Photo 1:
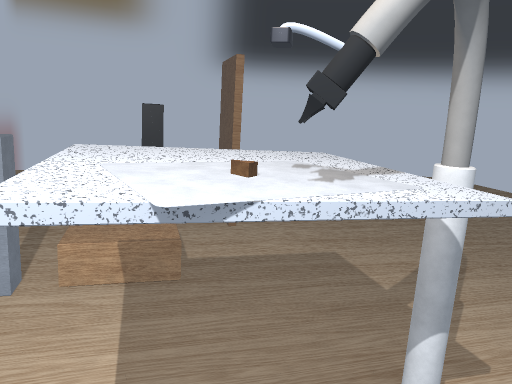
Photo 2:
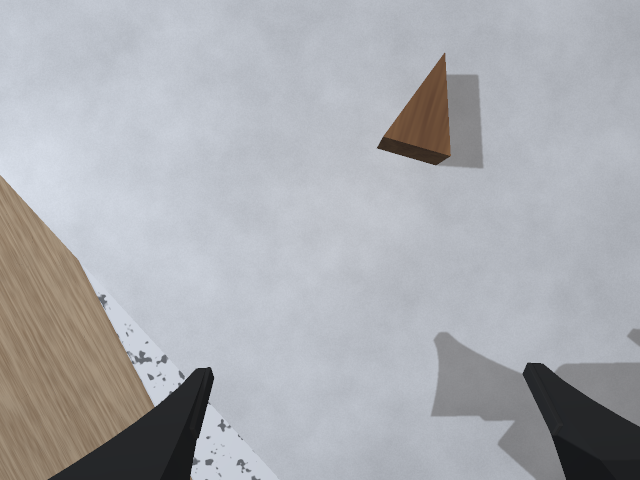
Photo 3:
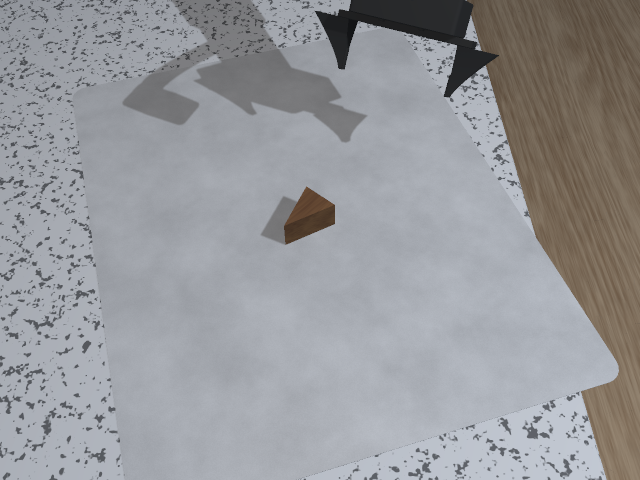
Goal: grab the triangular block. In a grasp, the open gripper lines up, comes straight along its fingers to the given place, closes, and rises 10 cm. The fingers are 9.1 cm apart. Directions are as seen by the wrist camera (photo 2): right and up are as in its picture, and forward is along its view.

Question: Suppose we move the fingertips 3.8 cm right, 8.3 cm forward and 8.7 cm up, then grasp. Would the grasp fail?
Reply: No
